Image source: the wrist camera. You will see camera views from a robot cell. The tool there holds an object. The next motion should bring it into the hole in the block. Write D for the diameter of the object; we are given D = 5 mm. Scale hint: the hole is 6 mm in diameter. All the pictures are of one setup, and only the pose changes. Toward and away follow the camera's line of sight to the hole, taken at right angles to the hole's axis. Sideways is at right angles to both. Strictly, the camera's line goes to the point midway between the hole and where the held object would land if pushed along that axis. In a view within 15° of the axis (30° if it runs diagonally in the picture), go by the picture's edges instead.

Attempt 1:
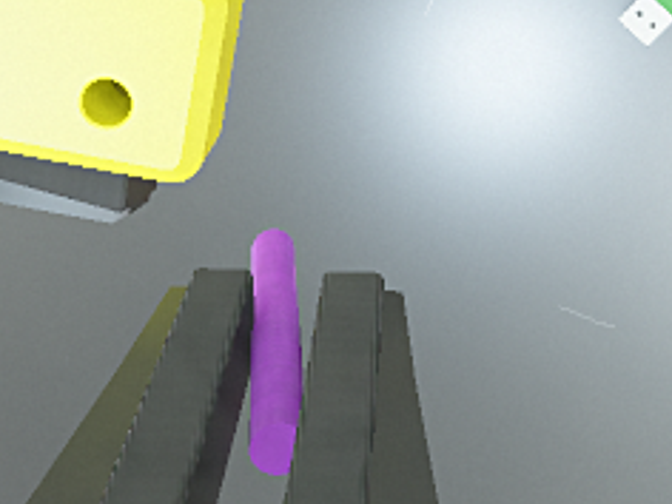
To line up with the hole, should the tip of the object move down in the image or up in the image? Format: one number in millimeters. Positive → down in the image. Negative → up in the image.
-17.2

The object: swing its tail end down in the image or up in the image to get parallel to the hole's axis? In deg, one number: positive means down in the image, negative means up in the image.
-2

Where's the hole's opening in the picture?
(106, 103)

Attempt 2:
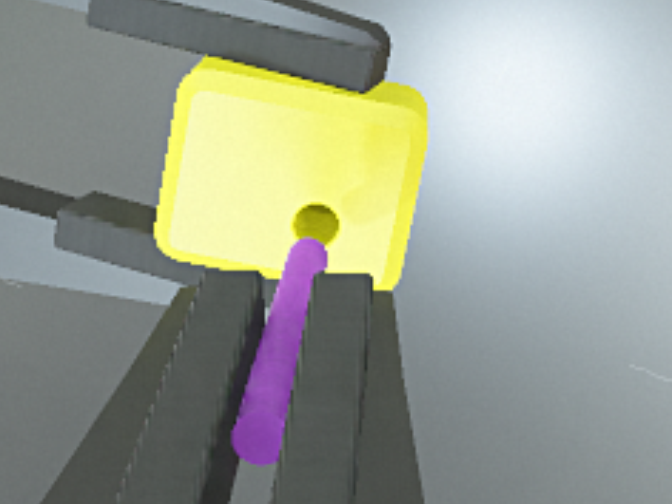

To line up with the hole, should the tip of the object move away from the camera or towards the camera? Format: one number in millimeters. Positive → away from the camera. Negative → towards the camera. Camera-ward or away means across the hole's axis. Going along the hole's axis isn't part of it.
0.0

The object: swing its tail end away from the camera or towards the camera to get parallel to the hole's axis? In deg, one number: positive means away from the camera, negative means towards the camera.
0

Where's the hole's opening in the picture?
(316, 226)

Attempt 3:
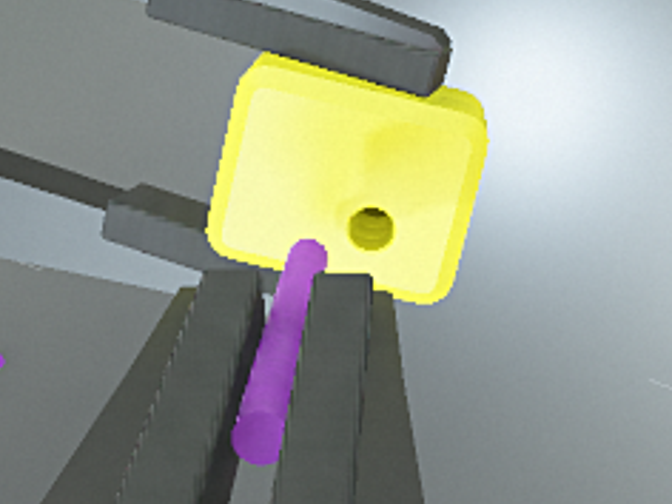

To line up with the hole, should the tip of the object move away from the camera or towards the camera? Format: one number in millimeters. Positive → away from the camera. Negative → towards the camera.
-1.9

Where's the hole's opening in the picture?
(371, 230)

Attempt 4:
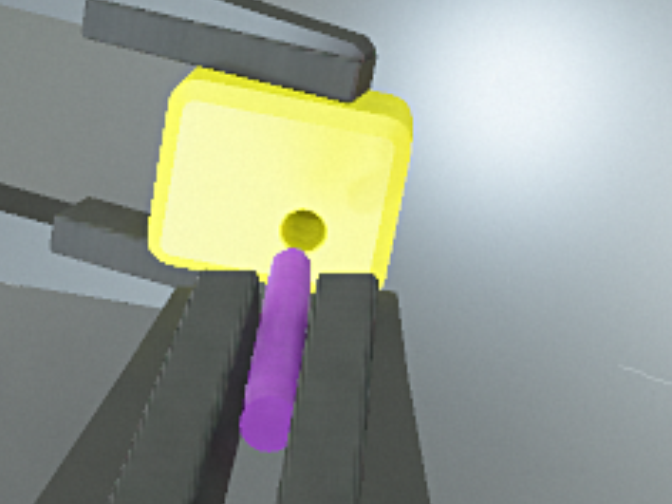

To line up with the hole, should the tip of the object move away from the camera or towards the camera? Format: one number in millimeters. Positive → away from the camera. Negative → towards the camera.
1.2

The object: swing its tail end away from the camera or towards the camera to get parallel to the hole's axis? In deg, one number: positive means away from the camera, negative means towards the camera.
4

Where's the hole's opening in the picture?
(303, 231)

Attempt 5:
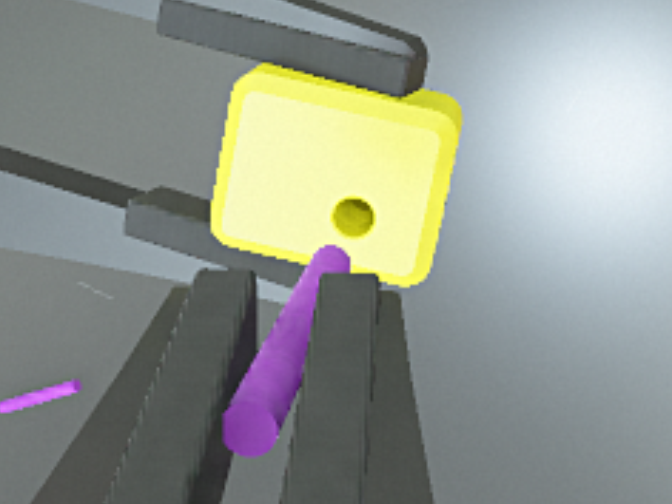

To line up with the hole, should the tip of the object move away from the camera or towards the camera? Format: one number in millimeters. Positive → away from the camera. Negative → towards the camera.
2.2

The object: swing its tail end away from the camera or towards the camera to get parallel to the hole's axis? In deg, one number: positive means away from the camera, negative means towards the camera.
0

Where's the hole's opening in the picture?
(353, 218)

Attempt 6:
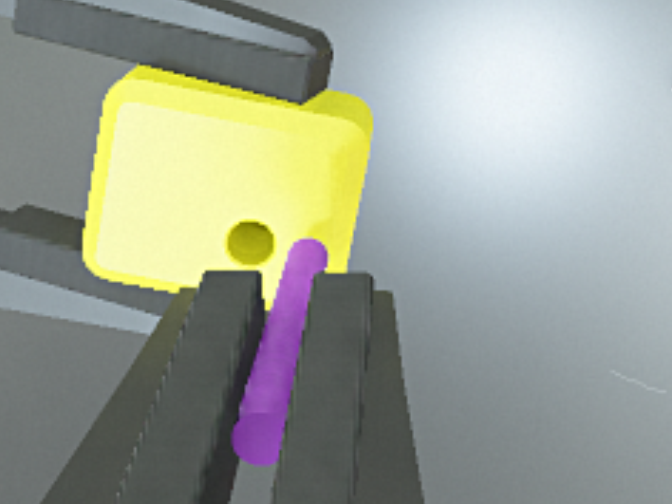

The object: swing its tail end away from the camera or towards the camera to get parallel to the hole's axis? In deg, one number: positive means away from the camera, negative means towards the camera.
0

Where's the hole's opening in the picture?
(250, 244)

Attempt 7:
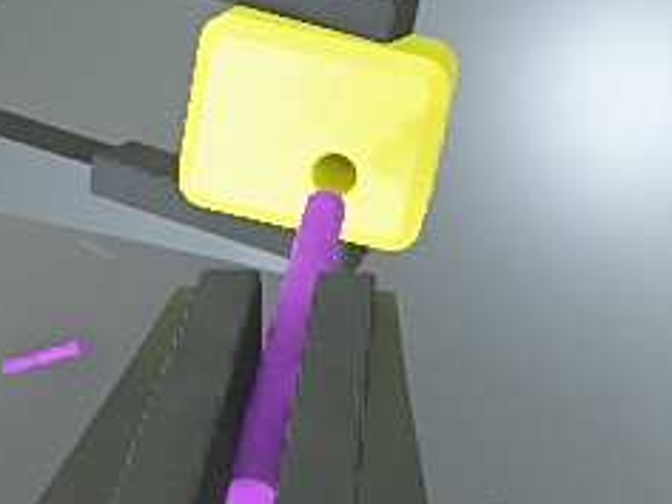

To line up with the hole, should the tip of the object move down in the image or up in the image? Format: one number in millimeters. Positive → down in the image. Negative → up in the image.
-0.2

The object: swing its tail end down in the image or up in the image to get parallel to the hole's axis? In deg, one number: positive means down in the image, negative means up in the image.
-19

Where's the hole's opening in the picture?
(334, 175)
